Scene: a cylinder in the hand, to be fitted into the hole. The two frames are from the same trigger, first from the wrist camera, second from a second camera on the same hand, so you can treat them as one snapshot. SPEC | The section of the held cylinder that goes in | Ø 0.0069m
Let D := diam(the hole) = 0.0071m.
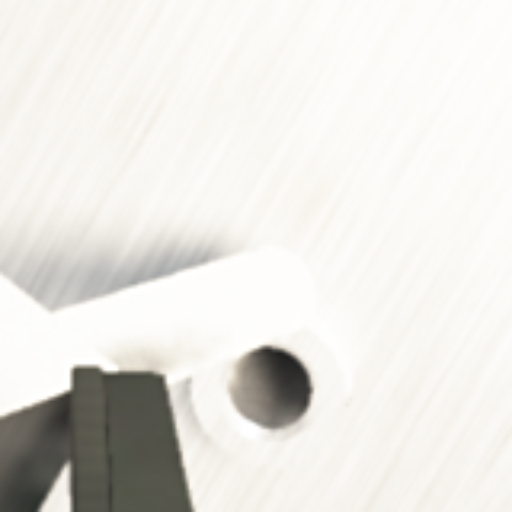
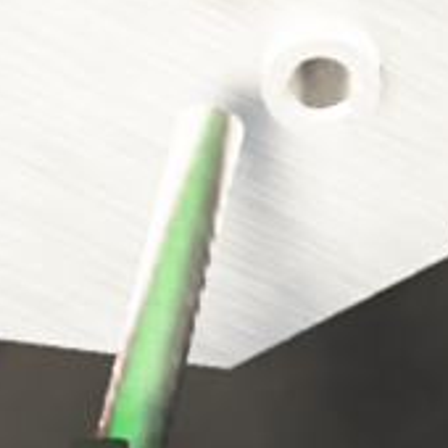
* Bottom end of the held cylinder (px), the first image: [273, 291]
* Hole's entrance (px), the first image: [268, 391]
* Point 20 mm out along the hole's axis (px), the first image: [234, 483]
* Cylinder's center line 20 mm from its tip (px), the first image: [161, 332]
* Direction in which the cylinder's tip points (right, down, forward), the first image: [0.47, 0.04, 0.88]
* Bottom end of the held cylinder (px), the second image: [211, 125]
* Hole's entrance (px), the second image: [320, 88]
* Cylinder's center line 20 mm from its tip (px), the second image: [171, 284]
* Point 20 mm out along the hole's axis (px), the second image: [312, 206]
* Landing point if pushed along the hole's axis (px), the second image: [218, 73]
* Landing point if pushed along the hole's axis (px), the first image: [287, 258]
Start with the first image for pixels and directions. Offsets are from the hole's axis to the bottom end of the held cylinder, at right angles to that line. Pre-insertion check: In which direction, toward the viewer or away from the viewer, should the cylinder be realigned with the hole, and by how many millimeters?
Away from the viewer, 11.1 mm
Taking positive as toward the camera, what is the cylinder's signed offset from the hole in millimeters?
+11.1 mm
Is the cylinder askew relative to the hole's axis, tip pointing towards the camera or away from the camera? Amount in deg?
1.4 degrees away
